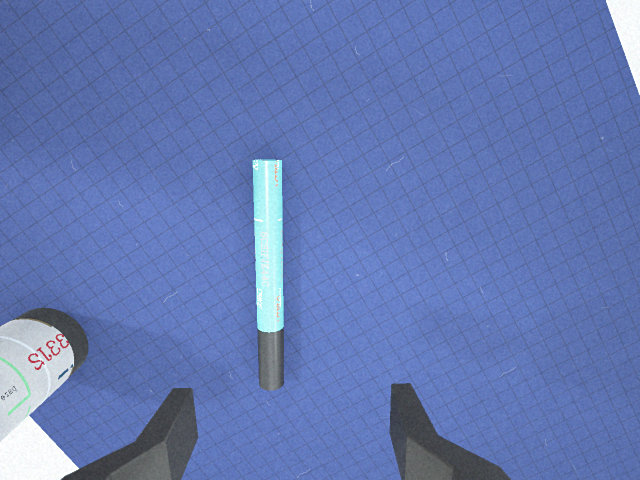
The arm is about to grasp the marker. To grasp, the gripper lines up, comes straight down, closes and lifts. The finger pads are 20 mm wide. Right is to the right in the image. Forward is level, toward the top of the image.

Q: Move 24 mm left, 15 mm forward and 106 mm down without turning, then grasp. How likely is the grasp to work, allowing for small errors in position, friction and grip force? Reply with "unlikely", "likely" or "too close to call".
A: likely

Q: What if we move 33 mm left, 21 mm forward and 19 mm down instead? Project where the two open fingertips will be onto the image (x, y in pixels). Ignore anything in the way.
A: [119, 331] and [295, 327]

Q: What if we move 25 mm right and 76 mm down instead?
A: [287, 314] and [409, 311]

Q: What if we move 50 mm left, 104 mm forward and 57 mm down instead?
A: [96, 104] and [254, 101]
